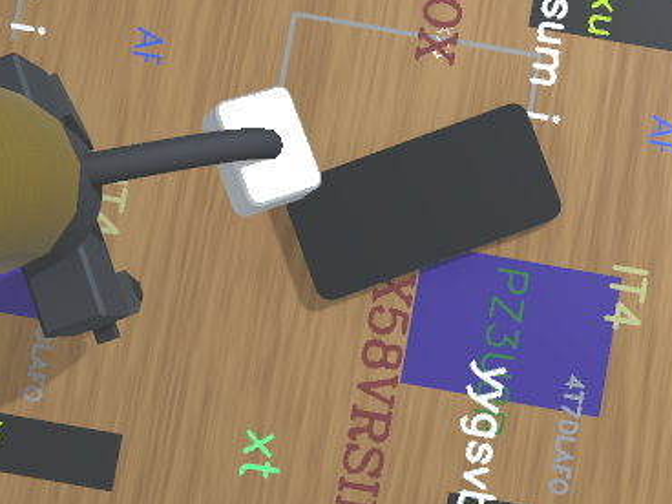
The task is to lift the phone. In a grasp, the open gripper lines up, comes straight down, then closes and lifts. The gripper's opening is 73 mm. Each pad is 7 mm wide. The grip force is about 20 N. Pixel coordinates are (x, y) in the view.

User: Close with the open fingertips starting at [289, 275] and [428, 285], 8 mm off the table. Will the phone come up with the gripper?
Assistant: No.
